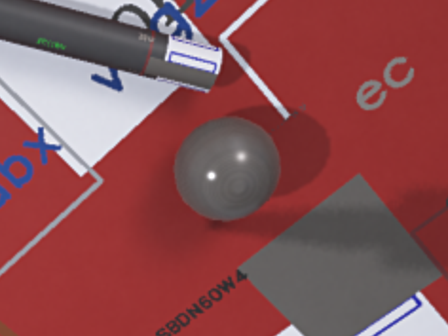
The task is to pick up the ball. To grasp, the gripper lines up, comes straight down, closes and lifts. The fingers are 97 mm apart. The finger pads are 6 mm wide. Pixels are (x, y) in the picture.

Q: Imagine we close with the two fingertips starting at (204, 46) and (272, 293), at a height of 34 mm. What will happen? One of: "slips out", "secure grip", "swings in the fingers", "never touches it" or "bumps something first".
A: slips out
